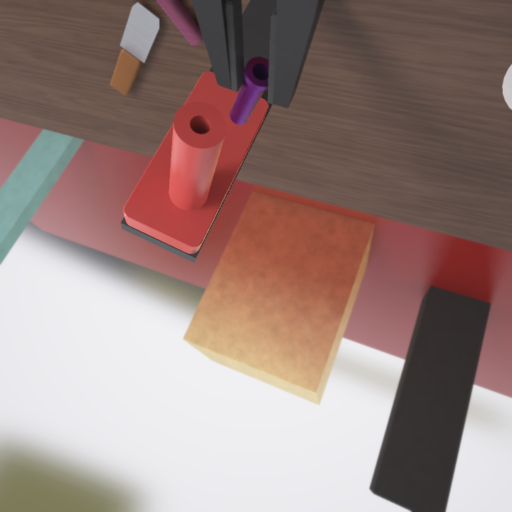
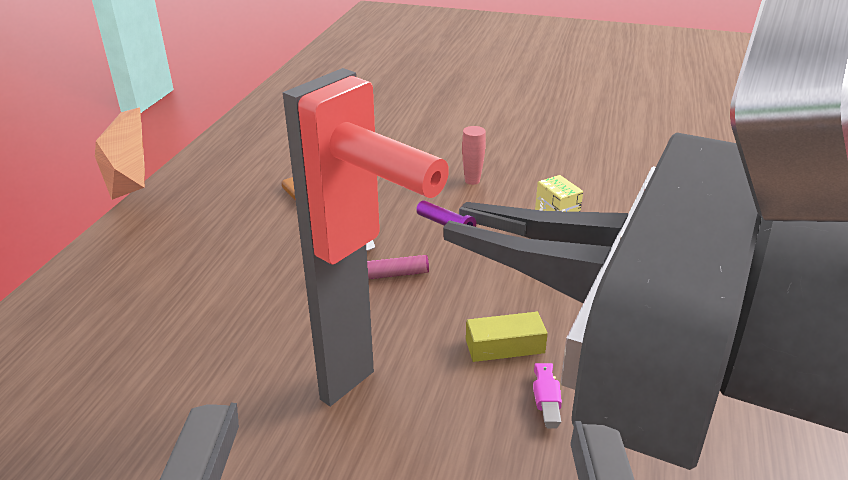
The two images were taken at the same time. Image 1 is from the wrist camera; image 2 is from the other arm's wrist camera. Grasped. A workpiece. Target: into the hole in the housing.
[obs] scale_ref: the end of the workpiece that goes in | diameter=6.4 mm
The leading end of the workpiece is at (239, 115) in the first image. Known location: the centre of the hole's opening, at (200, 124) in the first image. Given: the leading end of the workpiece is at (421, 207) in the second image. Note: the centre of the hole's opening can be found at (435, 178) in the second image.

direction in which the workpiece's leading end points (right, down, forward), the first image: [-0.26, 0.13, 0.96]
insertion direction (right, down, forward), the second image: [-0.76, -0.36, 0.53]
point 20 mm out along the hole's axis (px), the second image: (475, 194)
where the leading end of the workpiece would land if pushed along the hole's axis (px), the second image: (420, 207)
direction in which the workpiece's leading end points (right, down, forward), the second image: [-0.70, -0.32, 0.64]
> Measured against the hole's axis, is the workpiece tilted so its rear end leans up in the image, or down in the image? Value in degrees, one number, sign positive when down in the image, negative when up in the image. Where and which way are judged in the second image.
-1
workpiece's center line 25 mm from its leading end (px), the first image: (260, 73)
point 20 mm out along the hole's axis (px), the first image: (207, 84)
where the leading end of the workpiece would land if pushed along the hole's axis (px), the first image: (238, 116)
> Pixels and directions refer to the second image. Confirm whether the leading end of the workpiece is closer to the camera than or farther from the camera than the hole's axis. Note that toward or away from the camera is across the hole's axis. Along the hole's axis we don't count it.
closer
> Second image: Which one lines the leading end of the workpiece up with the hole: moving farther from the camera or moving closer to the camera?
farther
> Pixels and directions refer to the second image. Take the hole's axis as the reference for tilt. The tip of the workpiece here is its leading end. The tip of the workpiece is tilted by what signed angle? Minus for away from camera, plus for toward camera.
-8°
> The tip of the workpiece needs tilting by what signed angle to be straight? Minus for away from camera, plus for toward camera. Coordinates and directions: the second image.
+8°
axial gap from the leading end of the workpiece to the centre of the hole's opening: 0.6 mm
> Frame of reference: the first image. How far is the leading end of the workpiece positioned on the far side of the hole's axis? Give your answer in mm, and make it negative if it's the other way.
7.0
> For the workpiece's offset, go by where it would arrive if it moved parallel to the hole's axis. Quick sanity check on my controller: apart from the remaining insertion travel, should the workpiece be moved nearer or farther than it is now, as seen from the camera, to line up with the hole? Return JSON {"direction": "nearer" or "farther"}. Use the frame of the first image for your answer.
{"direction": "nearer"}
